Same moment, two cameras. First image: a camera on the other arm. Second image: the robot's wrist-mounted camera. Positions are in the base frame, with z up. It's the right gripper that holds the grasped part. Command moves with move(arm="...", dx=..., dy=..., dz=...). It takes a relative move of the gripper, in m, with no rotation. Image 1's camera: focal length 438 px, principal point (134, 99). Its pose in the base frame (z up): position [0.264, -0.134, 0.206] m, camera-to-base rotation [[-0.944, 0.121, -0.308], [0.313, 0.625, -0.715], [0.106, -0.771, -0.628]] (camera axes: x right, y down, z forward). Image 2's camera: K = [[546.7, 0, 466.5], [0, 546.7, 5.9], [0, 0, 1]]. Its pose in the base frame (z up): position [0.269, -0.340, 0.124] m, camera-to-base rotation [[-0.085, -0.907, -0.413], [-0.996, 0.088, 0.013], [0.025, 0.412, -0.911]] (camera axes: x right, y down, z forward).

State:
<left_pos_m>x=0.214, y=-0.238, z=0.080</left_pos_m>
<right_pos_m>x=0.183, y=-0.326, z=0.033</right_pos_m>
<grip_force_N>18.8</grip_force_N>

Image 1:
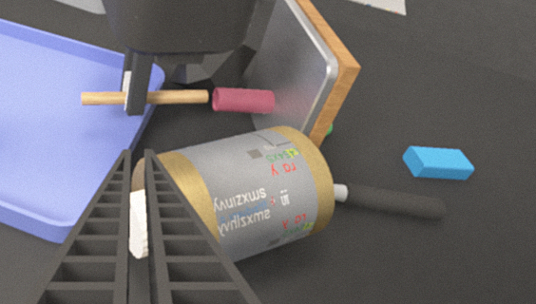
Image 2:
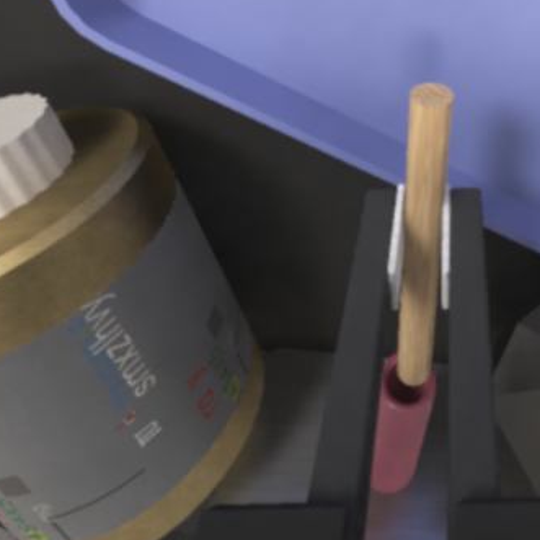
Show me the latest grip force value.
18.8 N
